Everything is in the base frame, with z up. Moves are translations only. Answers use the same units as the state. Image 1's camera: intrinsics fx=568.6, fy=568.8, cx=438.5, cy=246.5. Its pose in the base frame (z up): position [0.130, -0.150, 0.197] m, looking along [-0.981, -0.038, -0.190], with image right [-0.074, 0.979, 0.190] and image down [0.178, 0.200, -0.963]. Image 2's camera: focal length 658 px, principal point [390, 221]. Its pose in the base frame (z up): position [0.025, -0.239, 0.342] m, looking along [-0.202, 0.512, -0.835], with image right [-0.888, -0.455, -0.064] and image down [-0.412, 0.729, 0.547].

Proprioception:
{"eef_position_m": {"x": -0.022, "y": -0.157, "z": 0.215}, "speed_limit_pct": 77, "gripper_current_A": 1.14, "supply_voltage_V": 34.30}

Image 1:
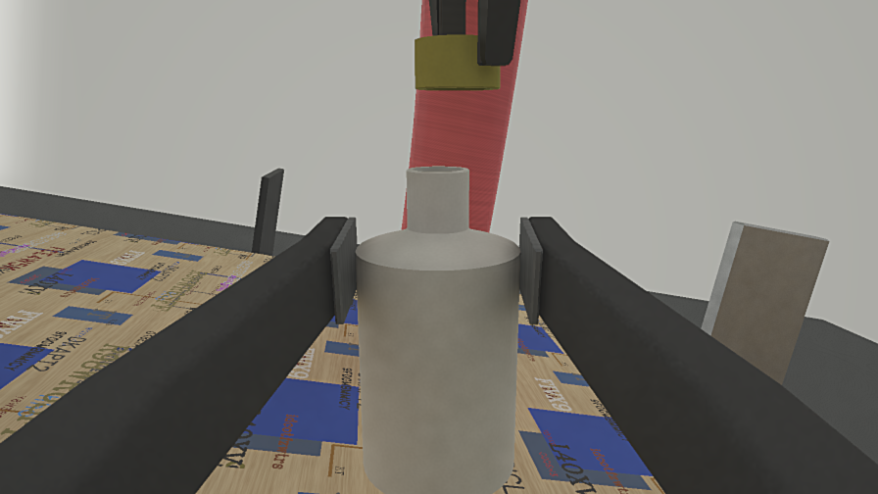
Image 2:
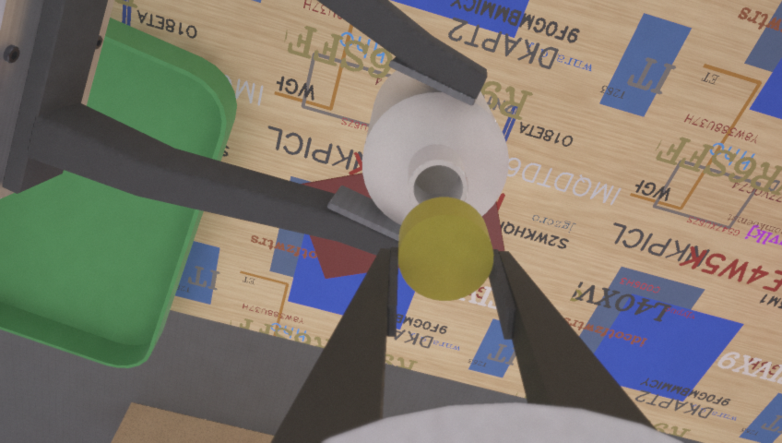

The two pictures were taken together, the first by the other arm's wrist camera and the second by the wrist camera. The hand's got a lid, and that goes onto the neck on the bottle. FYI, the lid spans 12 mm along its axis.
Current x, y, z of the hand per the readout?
{"x": -0.022, "y": -0.157, "z": 0.215}
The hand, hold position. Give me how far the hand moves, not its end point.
{"x": 0.000, "y": 0.000, "z": 0.000}
